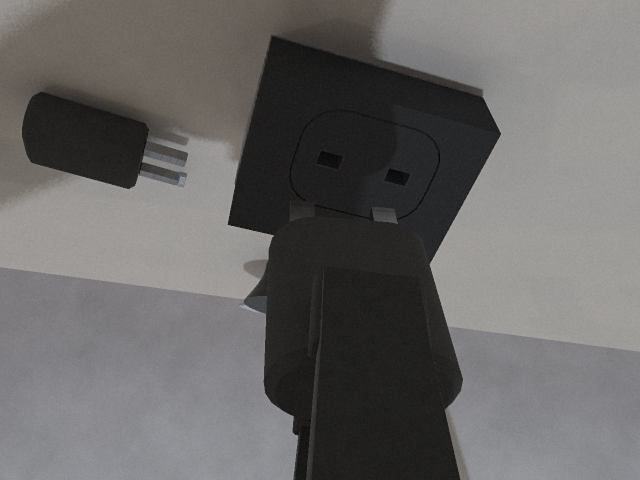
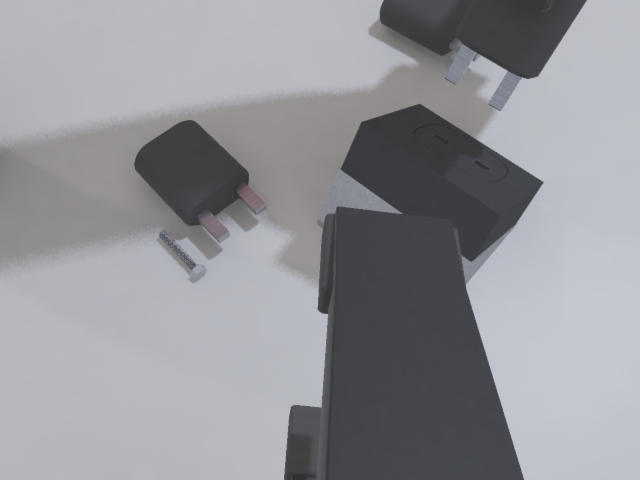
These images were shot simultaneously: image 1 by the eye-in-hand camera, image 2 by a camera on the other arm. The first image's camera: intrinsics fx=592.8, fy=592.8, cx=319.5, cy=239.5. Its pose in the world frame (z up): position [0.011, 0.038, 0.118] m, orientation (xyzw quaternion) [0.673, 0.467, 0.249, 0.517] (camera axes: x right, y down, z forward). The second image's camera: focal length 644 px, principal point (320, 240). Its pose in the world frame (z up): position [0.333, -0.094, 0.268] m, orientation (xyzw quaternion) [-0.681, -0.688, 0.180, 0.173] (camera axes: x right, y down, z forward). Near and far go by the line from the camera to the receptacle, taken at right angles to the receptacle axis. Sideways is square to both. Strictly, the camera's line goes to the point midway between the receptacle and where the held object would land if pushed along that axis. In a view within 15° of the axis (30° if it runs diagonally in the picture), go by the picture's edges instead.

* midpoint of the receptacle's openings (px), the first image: (363, 169)
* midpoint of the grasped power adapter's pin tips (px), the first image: (341, 209)
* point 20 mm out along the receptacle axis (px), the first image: (368, 207)
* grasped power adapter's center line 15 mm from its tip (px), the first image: (346, 243)
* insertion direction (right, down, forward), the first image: [0.00, -0.63, 0.78]
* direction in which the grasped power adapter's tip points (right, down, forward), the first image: [-0.04, -0.62, 0.79]
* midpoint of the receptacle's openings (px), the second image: (461, 151)
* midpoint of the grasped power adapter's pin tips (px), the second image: (472, 94)
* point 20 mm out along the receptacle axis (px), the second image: (483, 112)
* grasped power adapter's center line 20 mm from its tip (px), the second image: (497, 52)
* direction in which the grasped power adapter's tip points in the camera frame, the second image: [-0.38, 0.75, 0.55]
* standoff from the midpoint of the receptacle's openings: 24.6 mm
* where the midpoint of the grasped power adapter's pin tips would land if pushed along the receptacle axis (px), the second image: (447, 141)
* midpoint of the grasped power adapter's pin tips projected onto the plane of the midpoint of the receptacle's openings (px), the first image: (339, 161)

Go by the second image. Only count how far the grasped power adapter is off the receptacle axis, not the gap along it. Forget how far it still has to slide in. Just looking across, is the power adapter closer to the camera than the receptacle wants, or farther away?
farther away

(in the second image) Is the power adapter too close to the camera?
No.

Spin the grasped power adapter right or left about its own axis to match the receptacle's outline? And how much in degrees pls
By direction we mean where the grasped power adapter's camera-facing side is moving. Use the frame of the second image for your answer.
9° left

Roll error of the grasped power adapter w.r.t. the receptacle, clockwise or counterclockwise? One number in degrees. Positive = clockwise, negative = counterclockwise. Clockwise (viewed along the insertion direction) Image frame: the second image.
-9

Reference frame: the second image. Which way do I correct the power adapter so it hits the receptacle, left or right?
right

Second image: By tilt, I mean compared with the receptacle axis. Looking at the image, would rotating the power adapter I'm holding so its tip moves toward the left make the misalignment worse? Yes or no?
Yes

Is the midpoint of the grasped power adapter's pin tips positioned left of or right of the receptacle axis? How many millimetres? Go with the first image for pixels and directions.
7.4 mm left

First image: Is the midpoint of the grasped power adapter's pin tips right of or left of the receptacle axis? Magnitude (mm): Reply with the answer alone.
7.4 mm left
